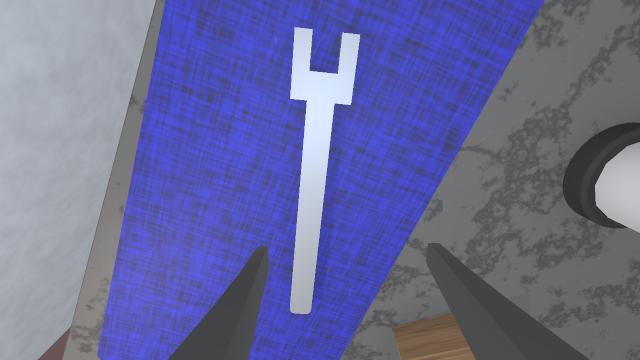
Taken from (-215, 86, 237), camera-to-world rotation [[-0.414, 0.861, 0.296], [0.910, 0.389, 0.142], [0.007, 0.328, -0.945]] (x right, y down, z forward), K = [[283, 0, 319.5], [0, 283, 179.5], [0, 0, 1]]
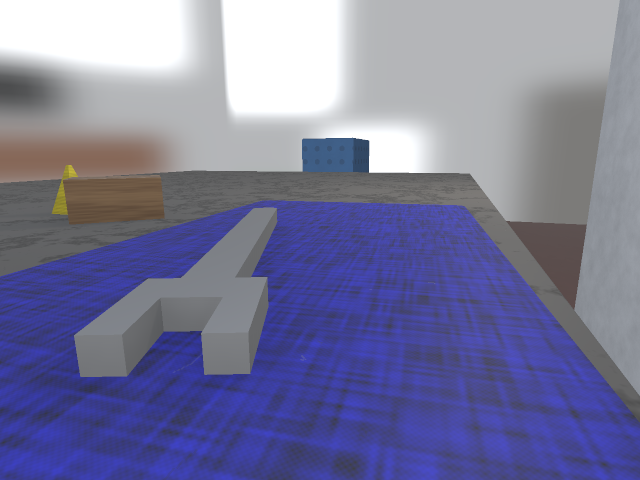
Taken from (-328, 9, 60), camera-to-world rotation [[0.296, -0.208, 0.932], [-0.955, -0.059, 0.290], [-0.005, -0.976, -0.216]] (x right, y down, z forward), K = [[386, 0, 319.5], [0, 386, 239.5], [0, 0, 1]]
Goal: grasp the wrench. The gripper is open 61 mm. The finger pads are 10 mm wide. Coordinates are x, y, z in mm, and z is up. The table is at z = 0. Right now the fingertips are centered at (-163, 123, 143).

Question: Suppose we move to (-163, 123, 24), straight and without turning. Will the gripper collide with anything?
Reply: No

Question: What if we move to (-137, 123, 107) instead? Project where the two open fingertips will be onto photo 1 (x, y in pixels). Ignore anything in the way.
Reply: (262, 254) and (376, 251)

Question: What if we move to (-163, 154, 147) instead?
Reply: (343, 290) and (500, 286)

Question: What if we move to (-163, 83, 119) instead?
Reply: (194, 192) and (331, 189)

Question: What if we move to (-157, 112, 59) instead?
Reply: (271, 182) and (363, 180)
